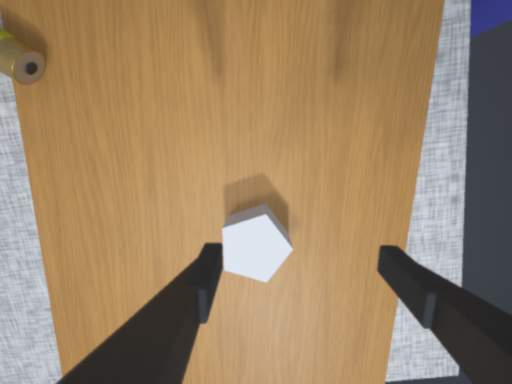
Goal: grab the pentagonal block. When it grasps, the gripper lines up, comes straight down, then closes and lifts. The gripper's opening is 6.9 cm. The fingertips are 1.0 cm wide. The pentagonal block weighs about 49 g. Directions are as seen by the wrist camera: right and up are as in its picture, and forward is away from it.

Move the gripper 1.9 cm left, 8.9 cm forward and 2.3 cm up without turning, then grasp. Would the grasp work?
No

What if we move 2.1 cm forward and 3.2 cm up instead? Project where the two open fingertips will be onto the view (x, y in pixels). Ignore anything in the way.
[228, 185] and [359, 187]

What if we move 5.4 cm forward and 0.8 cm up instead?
[233, 224] and [340, 225]

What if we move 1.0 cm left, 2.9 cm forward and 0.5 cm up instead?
[211, 233] and [336, 235]

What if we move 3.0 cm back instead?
[212, 277] and [419, 281]
